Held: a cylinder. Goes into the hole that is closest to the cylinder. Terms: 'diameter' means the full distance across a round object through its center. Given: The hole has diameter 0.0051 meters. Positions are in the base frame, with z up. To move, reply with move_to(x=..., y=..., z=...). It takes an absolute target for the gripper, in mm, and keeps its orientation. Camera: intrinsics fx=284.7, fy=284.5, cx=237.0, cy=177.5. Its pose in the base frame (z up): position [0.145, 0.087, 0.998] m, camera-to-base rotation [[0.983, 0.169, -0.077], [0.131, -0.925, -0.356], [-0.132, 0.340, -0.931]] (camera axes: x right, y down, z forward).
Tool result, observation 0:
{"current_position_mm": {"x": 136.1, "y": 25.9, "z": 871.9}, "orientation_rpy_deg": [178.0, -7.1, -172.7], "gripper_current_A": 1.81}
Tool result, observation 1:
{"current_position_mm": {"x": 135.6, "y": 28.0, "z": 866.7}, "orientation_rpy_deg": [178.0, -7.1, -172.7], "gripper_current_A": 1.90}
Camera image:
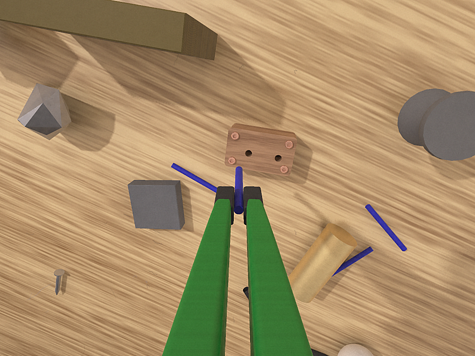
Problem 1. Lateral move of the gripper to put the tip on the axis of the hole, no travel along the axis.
move_to(x=137.9, y=28.3, z=866.7)

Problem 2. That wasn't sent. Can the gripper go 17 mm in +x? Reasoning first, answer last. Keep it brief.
Now at {"x": 135.6, "y": 28.0, "z": 866.7}
Move by {"x": 17.0, "y": 0.0, "z": 0.0}
x: 135.6 + 17.0 = 152.6
y: 28.0 + 0.0 = 28.0
z: 866.7 + 0.0 = 866.7
Answer: move_to(x=152.6, y=28.0, z=866.7)

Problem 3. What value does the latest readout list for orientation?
[178.0, -7.1, -172.7]
